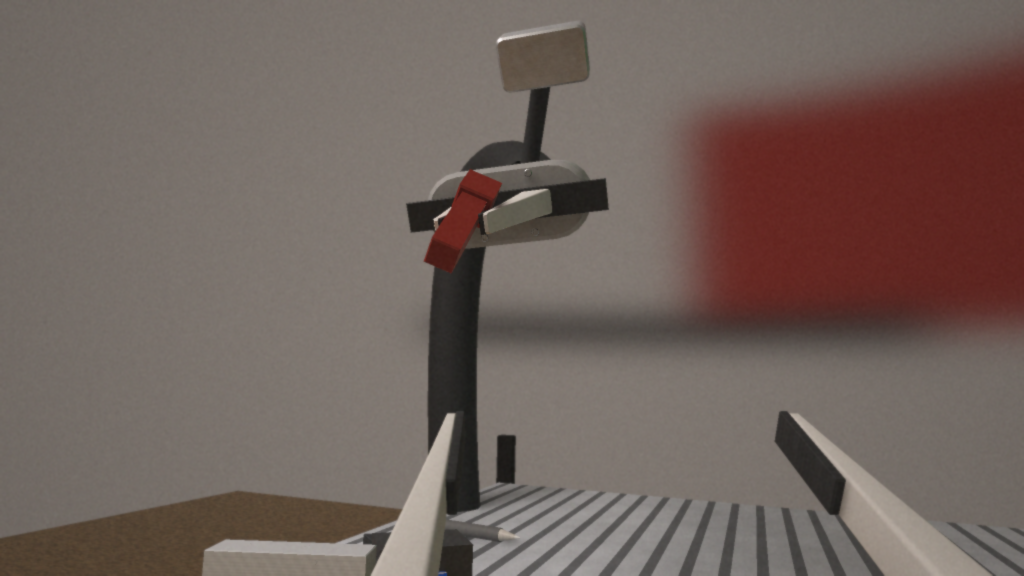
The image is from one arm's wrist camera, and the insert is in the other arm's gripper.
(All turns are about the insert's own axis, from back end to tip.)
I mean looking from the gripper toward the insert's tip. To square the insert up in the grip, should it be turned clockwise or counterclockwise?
clockwise
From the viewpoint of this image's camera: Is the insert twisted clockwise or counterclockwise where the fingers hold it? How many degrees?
31° clockwise
